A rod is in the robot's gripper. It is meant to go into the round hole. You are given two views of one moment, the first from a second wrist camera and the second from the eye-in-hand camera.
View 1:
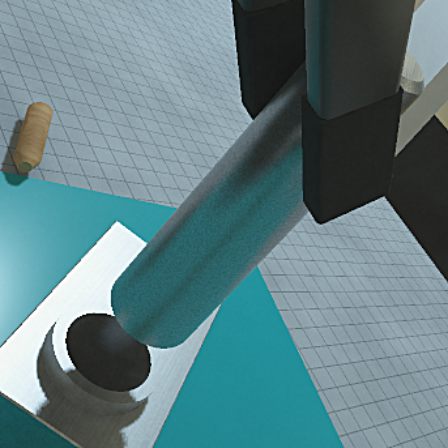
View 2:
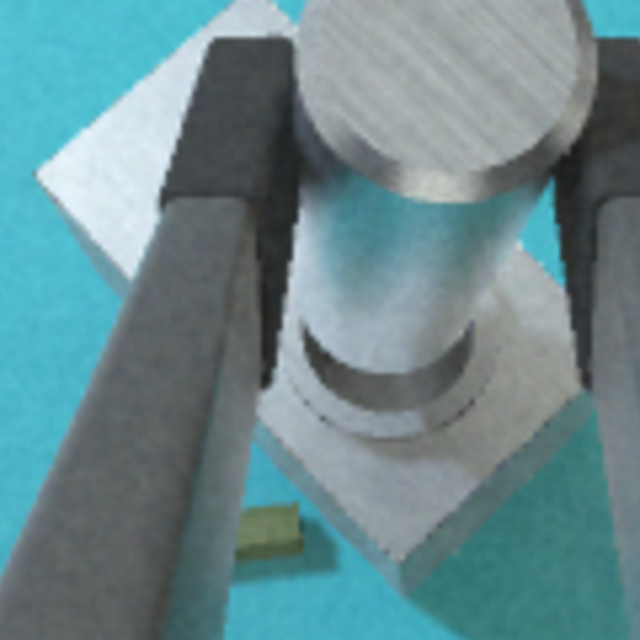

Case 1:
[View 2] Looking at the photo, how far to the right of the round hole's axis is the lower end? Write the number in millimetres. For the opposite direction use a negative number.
0.0
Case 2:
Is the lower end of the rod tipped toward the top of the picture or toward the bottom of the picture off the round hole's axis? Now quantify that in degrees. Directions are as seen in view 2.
4° up
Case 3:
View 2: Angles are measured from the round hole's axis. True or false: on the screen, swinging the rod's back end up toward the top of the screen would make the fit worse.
False
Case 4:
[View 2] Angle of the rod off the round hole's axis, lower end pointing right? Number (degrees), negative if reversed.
-4
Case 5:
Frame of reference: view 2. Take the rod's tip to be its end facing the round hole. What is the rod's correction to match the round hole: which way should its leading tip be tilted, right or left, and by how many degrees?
Right, 4 degrees
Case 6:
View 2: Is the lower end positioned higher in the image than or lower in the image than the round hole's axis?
Higher
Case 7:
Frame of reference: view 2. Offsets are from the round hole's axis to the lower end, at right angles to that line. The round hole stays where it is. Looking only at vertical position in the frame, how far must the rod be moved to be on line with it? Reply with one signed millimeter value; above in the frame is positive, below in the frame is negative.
-1.8 mm
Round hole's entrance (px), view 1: [109, 350]
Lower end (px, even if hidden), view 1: [149, 311]
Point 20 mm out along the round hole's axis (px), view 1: [151, 303]
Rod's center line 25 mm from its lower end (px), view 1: [200, 255]
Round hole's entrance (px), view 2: [388, 327]
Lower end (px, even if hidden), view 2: [386, 286]
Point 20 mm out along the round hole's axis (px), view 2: [385, 292]
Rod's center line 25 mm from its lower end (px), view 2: [396, 248]
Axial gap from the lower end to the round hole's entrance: 16.4 mm
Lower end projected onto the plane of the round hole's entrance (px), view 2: [388, 315]
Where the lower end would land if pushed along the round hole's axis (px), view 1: [115, 350]
